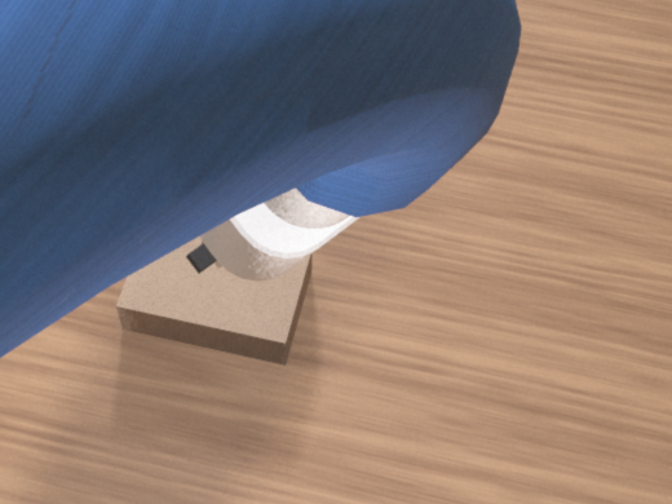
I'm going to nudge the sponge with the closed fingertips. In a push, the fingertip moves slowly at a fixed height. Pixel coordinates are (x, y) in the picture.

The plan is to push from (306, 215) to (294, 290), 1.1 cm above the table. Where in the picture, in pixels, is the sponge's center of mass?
(217, 288)

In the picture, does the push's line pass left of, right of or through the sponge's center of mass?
Right of it

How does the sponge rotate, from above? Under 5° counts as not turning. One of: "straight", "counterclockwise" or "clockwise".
clockwise
